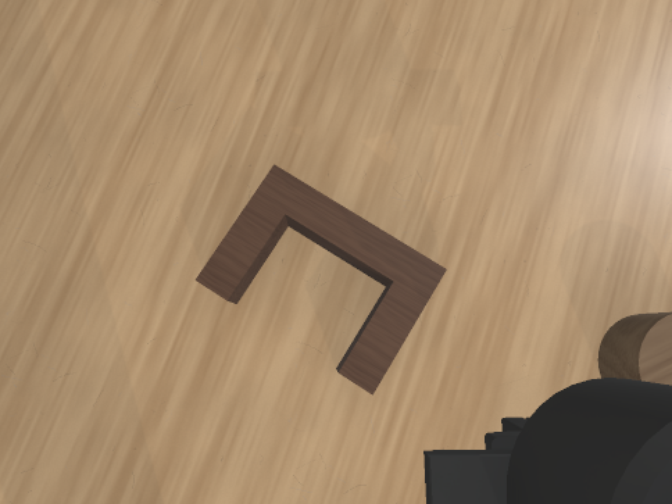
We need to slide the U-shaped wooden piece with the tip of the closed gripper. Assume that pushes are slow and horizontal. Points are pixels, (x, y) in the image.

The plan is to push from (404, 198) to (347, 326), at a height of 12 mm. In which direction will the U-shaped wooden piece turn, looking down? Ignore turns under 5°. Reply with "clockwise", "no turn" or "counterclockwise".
clockwise

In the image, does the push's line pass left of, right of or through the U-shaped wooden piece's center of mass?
Right of it

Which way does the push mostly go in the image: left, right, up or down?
down
